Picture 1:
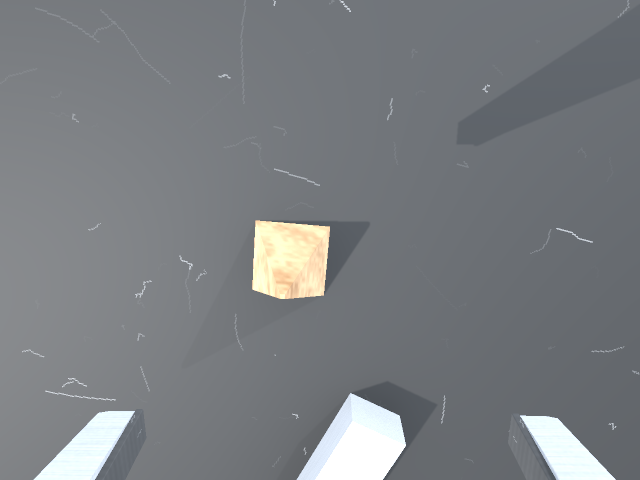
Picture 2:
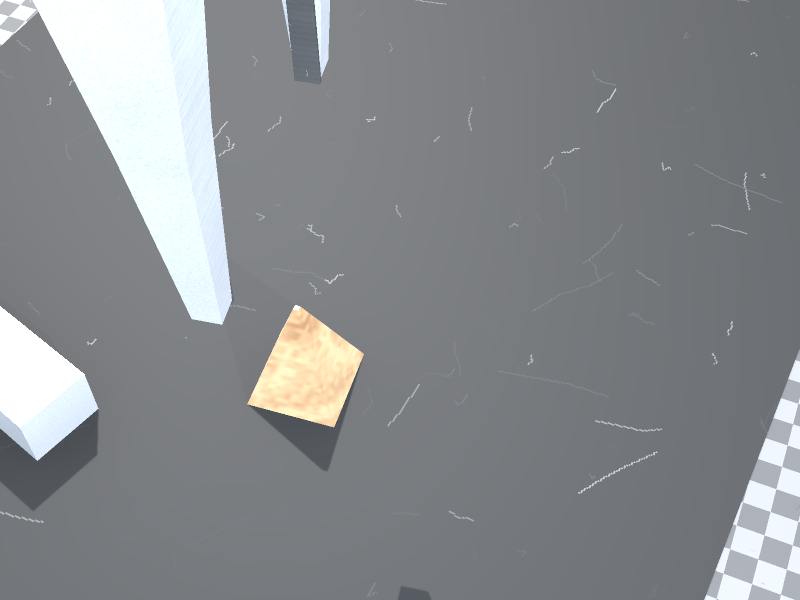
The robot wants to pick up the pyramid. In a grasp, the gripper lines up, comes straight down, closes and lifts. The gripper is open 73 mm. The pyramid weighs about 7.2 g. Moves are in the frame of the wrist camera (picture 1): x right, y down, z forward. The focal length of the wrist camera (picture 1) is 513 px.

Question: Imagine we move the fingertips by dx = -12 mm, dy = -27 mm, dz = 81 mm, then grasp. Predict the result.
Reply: It's held firmly, and lifts cleanly.

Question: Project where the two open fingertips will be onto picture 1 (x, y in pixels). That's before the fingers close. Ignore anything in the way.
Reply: [189, 266] and [392, 268]
